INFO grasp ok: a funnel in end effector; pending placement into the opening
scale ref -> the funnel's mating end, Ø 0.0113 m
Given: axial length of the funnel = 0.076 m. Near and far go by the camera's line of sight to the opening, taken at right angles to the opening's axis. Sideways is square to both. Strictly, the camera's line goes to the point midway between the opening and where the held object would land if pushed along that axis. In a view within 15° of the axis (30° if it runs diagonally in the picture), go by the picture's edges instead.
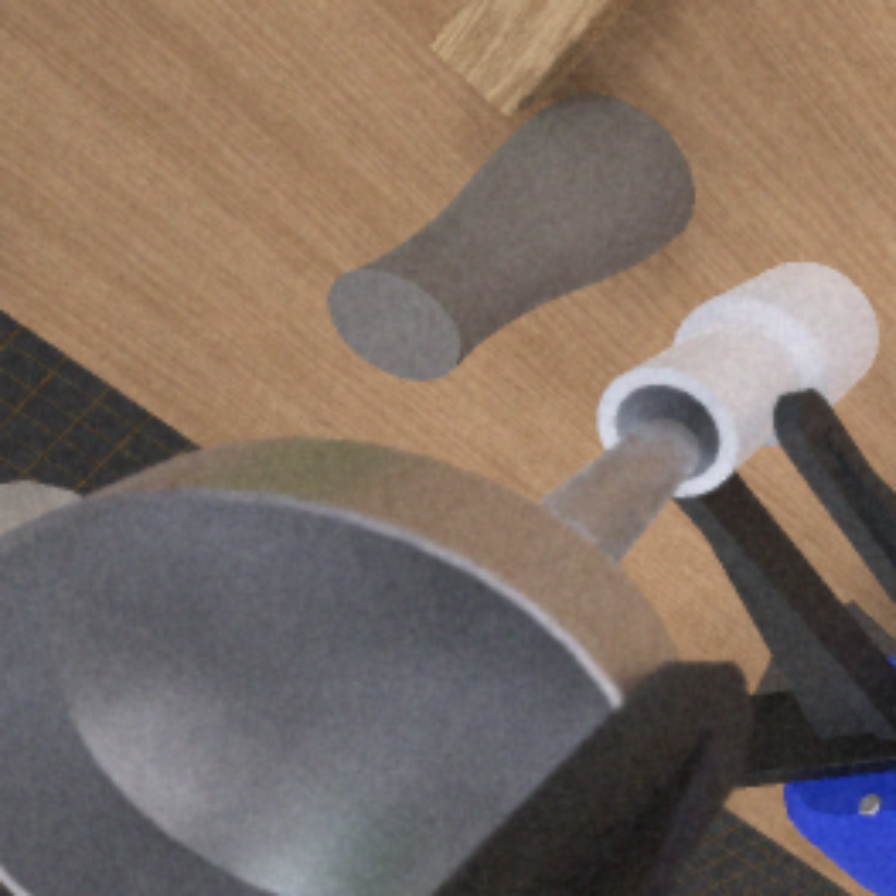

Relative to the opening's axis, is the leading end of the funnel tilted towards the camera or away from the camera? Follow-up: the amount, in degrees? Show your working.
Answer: If it were straight, the funnel would be seen about 33° from end-on
It's seen about 28° from end-on
Its back end leans 33 - 28 = 5° towards the camera, so its leading end points away from the camera
So: Away, 5 degrees

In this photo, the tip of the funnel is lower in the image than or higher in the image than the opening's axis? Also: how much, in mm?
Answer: Lower, 1.5 mm
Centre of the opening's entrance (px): [667, 433]
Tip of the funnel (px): [666, 448]
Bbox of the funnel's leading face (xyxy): [632, 418, 700, 477]
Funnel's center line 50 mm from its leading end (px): [486, 621]
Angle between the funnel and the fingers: 7 degrees
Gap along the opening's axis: 3.4 mm
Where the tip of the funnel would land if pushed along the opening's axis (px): [677, 440]
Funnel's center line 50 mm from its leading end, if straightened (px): [432, 625]
